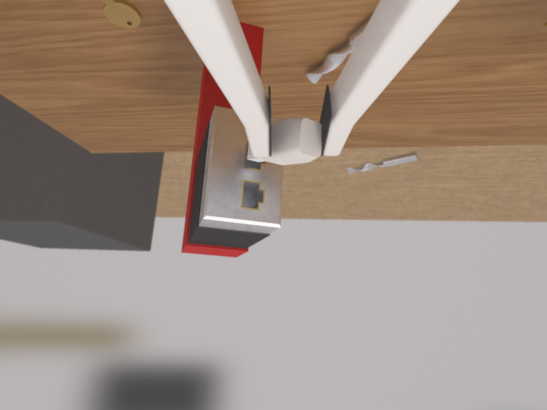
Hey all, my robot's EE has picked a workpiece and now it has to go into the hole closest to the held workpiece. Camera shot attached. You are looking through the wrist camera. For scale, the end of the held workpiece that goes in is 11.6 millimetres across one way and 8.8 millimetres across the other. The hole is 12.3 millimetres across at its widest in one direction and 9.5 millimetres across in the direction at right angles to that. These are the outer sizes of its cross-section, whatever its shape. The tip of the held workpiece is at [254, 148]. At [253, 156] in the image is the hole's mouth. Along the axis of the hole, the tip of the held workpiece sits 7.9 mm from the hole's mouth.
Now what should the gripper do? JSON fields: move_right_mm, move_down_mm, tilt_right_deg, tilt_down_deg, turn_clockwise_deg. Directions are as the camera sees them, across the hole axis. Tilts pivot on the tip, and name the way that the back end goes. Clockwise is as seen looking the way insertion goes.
{"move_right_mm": 1.9, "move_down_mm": 0.6, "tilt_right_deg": -22, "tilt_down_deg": -12, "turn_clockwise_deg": 3}
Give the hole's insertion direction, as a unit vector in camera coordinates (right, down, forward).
[-0.30, 0.24, 0.92]
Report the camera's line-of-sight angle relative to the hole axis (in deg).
26
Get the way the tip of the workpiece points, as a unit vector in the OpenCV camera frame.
[-0.62, -0.02, 0.78]
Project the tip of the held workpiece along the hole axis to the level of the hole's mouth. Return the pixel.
[249, 154]
